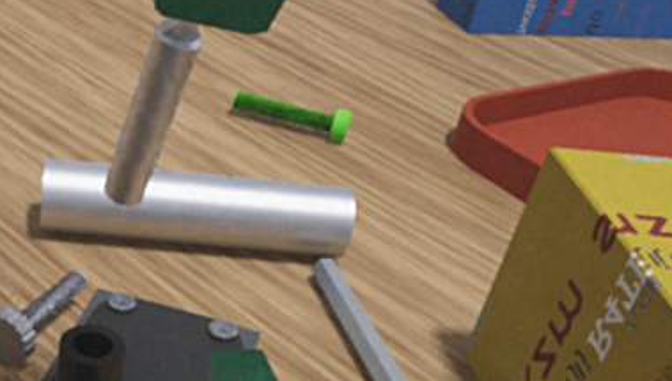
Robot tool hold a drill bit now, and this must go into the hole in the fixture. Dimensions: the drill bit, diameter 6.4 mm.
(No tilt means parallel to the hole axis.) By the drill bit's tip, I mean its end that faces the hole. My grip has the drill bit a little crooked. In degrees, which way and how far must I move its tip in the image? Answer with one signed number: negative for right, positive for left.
-9°
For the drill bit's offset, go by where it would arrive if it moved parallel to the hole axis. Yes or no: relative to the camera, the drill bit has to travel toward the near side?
Yes
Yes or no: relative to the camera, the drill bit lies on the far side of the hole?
Yes
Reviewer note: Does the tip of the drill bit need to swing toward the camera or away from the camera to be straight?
The tip needs to swing 13° toward the camera.
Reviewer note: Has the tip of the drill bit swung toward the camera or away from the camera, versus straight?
The tip has swung 13° away from the camera.
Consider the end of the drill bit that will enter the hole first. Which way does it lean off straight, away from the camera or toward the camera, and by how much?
Away from the camera, 13°
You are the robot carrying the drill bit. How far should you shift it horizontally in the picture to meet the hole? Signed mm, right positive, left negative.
-1.7 mm
